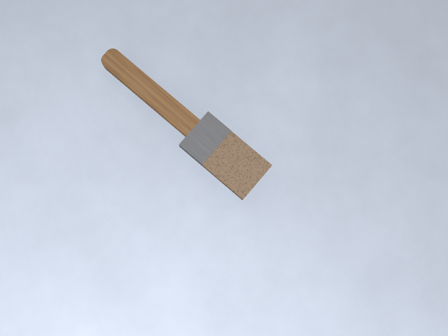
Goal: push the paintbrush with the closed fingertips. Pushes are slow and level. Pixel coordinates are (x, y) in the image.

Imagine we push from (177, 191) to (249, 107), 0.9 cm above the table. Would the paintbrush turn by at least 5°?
Yes
